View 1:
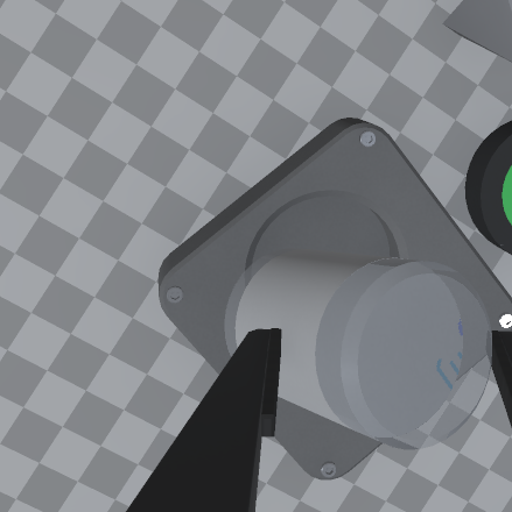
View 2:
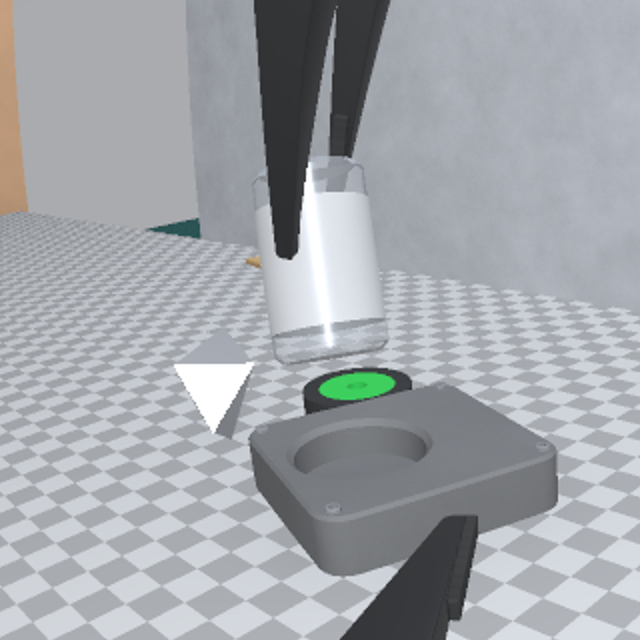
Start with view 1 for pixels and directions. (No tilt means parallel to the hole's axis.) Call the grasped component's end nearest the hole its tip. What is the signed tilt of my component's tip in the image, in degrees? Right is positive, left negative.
-18°

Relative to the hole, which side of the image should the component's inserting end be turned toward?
Right

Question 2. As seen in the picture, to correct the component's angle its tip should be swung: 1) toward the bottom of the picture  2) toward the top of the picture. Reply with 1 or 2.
2

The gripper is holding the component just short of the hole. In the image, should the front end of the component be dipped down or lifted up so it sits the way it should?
up

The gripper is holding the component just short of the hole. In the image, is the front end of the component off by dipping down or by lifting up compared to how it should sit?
down

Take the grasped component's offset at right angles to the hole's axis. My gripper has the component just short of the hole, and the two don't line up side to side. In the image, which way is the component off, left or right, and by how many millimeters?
Left, 16.6 mm

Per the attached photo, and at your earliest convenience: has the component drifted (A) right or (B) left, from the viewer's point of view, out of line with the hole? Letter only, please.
B
